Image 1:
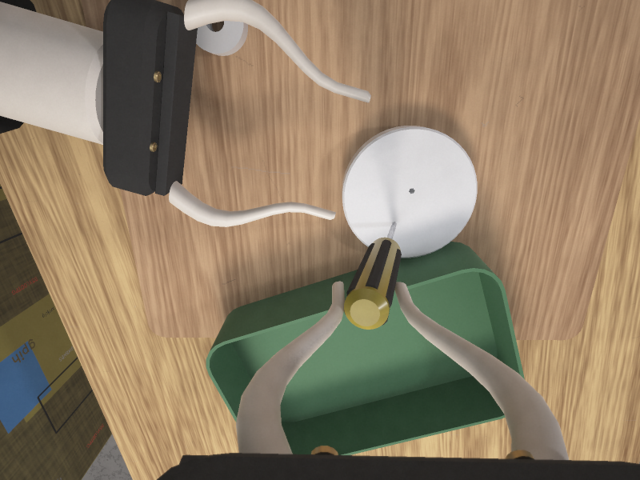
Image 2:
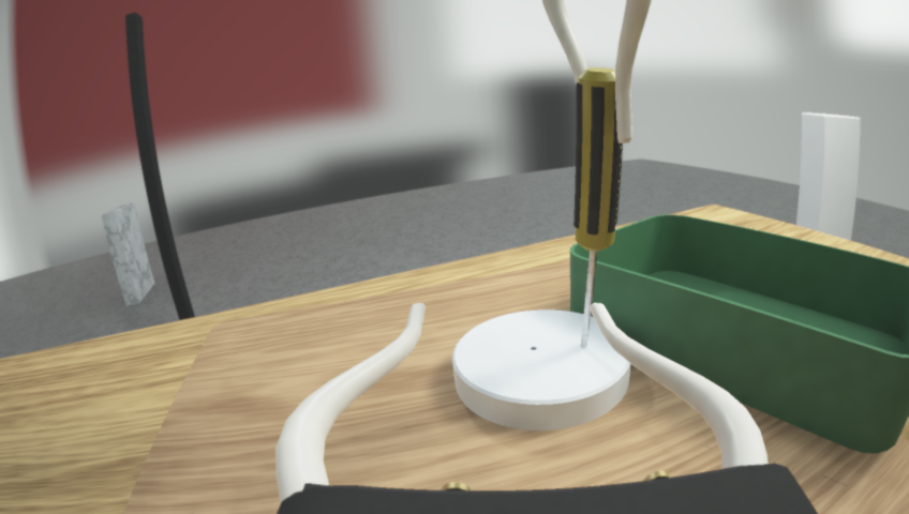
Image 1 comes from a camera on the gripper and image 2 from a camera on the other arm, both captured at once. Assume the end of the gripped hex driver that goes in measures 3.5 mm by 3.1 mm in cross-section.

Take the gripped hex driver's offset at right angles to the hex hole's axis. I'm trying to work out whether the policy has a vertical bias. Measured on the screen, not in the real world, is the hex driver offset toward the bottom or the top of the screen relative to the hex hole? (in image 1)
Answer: Bottom
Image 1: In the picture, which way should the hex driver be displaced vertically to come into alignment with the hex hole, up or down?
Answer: Up
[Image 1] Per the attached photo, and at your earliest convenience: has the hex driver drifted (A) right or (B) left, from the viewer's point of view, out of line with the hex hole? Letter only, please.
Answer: B
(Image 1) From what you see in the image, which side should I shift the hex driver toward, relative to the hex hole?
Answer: The right
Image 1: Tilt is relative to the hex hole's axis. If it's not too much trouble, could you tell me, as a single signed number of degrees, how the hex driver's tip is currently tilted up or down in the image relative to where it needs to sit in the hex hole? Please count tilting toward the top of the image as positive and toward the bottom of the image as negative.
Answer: -3°
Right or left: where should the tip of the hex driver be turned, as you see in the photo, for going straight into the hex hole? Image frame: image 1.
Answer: left
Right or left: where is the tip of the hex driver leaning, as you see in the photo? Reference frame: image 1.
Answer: right
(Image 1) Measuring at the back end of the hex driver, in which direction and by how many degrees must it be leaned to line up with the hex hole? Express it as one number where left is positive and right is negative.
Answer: -13°
